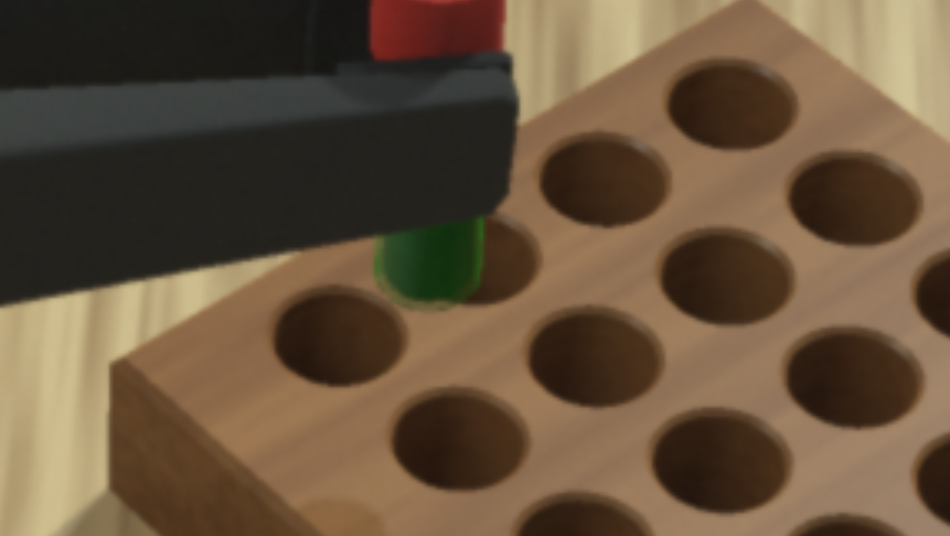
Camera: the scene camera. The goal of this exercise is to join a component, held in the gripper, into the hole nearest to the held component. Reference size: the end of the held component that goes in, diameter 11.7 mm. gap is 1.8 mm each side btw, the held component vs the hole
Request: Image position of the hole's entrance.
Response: (457, 438)
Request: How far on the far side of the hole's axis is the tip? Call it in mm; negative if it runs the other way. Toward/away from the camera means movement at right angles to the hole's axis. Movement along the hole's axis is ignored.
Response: +1
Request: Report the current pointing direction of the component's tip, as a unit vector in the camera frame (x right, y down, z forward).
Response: [0.06, 0.66, 0.75]
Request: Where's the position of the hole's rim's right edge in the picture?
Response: (524, 444)
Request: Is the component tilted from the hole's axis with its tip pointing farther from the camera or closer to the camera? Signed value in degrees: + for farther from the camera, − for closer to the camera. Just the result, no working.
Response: -1
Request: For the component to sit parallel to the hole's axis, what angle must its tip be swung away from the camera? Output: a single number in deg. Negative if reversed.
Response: +1
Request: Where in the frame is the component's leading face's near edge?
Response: (423, 312)
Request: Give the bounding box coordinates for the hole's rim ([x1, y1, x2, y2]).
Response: [391, 390, 524, 487]
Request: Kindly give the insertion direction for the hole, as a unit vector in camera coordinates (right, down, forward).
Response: [0.03, 0.64, 0.77]
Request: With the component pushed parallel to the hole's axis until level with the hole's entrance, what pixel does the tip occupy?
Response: (413, 430)
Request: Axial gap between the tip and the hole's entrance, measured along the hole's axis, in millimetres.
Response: 25 mm
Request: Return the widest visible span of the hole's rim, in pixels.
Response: 133 px
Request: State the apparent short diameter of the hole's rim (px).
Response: 96 px
